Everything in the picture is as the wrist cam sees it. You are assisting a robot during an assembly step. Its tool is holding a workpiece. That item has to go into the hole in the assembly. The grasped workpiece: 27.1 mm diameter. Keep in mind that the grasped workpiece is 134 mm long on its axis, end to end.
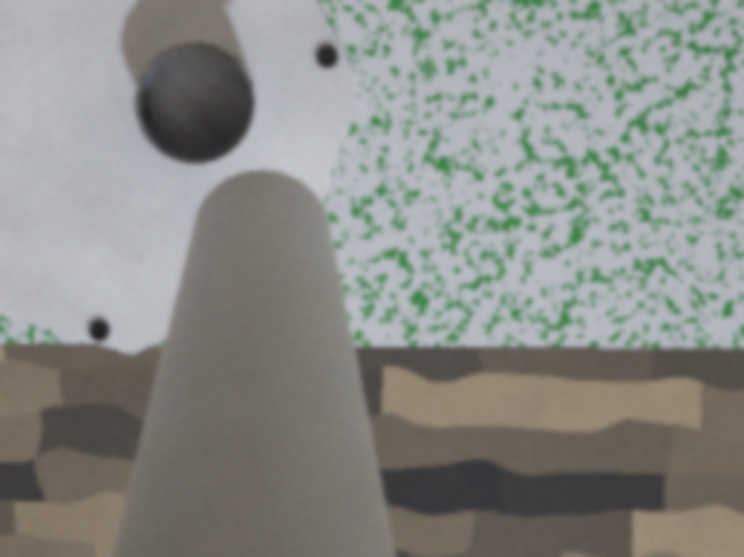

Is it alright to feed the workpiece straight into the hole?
Not yet. Tilt the workpiece's back end 8° up in the image, pivoting on its tip. Move the workpiece 17.3 mm left and 21.5 mm up in the image. Then push it straight in.
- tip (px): (261,235)
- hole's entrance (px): (194,104)
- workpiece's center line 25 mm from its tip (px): (260,291)
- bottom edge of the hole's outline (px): (194,159)
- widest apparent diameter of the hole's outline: 111 px
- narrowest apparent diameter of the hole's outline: 108 px
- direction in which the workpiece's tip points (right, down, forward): [0.03, -0.28, 0.96]
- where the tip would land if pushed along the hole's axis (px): (263,190)
